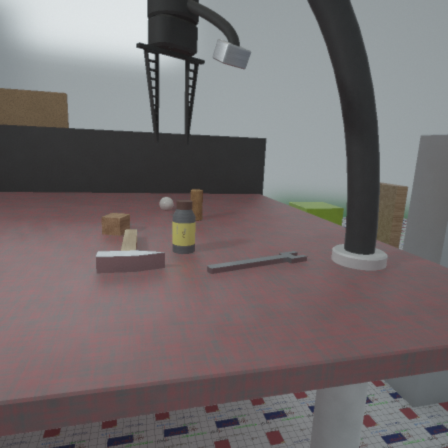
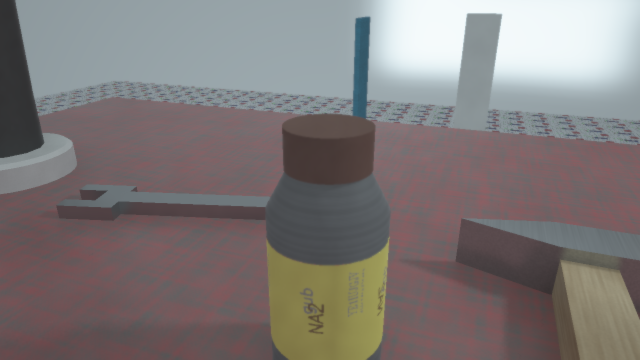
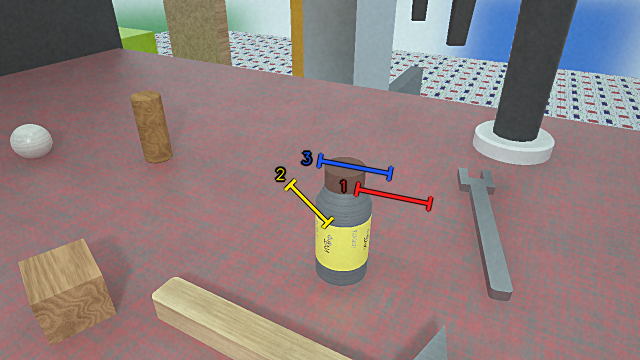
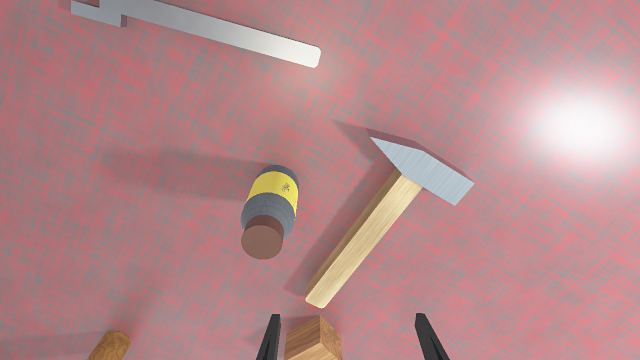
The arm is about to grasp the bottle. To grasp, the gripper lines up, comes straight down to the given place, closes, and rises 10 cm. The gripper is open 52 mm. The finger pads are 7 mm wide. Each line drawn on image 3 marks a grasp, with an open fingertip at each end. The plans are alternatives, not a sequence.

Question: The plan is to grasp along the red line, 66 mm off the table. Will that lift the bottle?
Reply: No.

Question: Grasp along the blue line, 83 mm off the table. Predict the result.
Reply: It slips out as the fingers close.

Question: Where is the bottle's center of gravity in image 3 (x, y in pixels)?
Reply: (342, 226)
